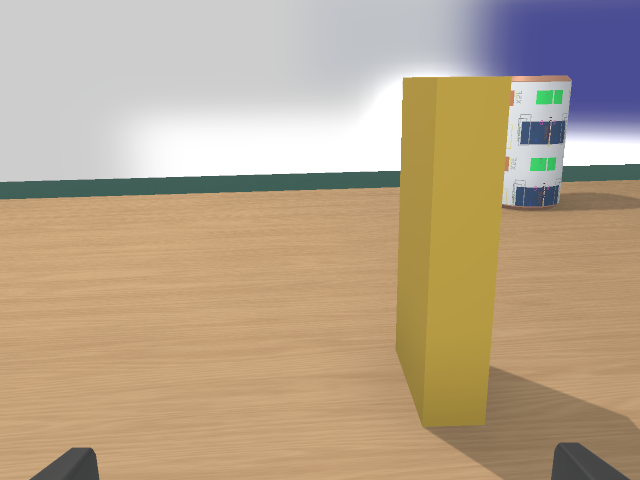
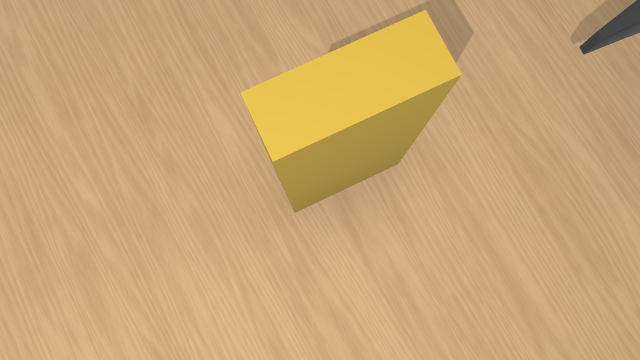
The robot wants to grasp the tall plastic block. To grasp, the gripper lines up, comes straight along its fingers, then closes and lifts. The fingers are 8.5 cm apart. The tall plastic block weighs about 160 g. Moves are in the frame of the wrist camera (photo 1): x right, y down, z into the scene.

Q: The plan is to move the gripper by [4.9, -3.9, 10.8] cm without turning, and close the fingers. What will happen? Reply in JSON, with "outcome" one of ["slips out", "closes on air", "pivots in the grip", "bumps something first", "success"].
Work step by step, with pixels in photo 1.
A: Open fingertips: [338, 256] and [563, 254]
Their height above the table: 5.8 cm
Way in: clear.
The fingers overlap it by 2.4 cm from their tips.
Width at the pads: 2.2 cm
Once gripped, the pads press on it head-on.
Weight: about 160 g
Center of mass: [441, 241]
The pads can hold that.
Answer: {"outcome": "success"}

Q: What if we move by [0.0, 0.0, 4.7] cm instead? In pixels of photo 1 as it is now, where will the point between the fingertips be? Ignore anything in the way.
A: [323, 406]
